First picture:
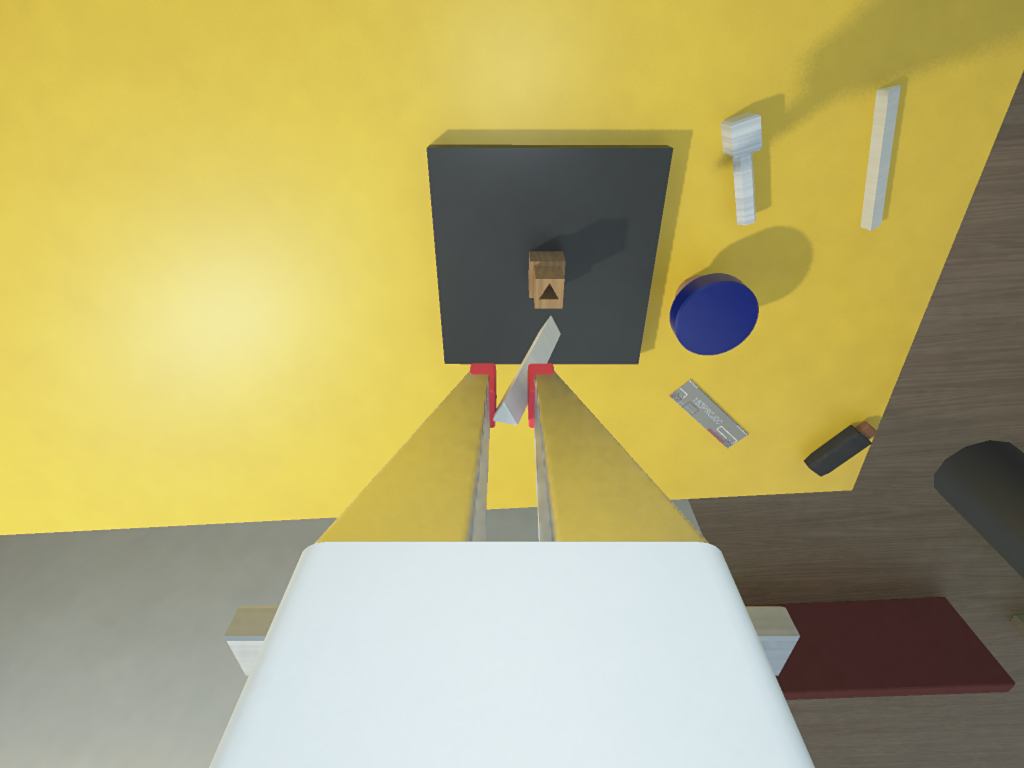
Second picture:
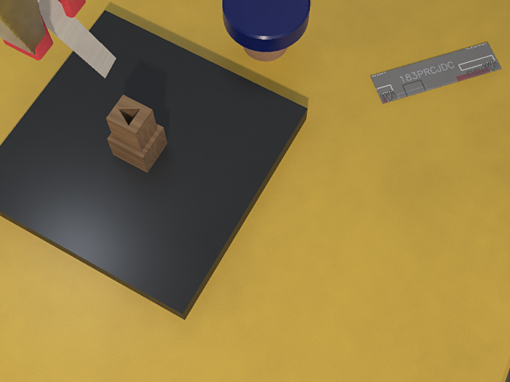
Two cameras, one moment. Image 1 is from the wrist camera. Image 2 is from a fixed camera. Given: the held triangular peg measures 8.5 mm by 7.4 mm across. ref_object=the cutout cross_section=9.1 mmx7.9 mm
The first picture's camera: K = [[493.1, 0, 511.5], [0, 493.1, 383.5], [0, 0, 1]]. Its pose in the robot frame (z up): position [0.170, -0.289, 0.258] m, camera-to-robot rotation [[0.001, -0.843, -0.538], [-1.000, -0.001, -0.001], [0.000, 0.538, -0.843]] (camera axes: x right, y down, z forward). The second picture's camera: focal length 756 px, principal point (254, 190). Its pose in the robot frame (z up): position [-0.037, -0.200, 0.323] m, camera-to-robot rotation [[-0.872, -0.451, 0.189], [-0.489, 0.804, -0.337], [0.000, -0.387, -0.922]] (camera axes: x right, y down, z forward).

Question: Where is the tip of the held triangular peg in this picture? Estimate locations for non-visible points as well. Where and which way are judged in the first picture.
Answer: (550, 326)
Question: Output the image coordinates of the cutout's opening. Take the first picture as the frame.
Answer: (549, 294)
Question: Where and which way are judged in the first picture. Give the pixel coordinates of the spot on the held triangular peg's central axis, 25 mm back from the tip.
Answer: (535, 355)
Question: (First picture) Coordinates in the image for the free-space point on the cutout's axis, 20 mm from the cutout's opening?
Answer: (552, 312)
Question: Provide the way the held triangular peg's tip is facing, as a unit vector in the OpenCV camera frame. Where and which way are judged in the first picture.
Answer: [0.28, -0.51, 0.81]
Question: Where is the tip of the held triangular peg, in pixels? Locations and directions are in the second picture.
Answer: (105, 65)
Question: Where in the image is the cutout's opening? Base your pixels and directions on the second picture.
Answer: (129, 113)
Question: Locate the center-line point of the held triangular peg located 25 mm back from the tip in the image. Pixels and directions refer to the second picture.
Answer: (80, 42)
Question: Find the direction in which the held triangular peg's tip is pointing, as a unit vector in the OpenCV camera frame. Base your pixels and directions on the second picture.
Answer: [0.15, 0.15, 0.98]
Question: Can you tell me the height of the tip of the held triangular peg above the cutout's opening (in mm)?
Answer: 38
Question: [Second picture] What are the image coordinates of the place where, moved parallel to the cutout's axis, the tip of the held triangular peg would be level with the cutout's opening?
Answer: (122, 115)
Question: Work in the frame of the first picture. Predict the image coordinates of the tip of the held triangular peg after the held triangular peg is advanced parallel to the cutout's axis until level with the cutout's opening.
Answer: (545, 289)
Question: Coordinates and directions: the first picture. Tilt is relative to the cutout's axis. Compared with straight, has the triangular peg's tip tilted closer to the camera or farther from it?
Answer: Farther from the camera.
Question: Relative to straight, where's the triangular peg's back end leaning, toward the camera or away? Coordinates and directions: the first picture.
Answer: It's leaning toward the camera.
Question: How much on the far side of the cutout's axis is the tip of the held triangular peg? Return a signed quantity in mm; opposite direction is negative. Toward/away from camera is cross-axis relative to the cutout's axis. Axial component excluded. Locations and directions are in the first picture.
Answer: -2
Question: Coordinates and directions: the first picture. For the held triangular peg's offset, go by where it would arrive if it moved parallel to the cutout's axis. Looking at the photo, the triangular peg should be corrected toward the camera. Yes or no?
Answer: No
